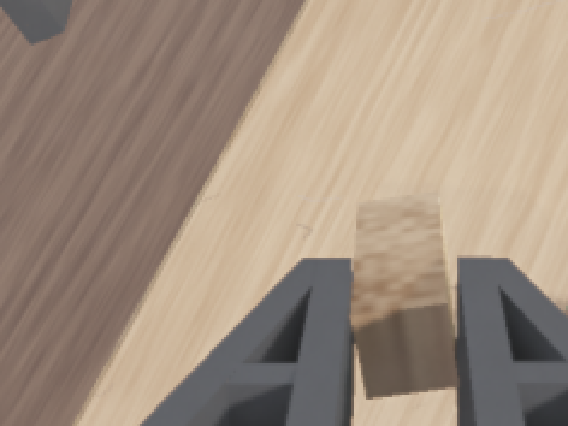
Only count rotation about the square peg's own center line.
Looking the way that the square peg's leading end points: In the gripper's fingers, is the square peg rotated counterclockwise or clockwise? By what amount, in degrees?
8° counterclockwise

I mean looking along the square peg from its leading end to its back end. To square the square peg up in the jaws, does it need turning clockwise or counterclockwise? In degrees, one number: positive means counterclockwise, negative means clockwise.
8

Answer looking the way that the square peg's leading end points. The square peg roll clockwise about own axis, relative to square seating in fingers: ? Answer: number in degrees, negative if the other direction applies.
-8
